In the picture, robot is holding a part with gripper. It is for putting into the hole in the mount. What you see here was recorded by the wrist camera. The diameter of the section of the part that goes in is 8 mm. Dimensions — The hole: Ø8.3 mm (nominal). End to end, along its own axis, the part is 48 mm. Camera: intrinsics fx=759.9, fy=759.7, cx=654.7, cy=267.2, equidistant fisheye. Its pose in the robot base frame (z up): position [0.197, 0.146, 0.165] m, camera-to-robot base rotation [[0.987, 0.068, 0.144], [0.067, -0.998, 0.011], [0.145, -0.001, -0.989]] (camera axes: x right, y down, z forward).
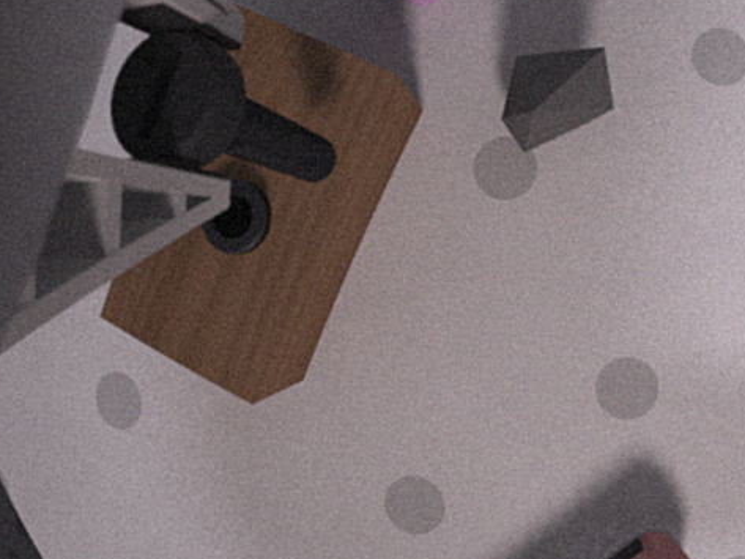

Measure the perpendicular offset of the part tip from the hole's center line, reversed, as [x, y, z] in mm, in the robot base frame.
[-17.9, -9.8, 0.0]

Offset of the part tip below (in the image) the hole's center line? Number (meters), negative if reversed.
-0.0134

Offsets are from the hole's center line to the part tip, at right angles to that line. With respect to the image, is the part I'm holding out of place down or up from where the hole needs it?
up

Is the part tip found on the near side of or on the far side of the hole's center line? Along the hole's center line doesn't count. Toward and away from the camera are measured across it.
Near side

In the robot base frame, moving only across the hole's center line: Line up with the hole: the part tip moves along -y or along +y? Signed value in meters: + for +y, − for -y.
-0.0098

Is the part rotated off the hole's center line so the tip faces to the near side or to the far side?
Near side

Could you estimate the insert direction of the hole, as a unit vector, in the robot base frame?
[0.00, 0.00, -1.00]

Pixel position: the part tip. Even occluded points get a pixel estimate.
(316, 159)

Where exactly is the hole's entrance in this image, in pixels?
(232, 216)

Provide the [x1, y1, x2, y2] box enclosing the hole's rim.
[212, 192, 252, 239]

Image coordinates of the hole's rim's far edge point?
(212, 210)

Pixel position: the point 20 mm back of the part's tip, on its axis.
(265, 138)

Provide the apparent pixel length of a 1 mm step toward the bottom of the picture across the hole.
5.6

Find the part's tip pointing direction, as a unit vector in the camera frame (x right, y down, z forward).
[-0.06, 0.02, 1.00]

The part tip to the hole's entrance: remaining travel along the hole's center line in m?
0.0076 m

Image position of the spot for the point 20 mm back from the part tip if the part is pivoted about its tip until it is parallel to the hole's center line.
(275, 140)

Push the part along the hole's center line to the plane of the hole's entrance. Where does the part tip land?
(328, 165)
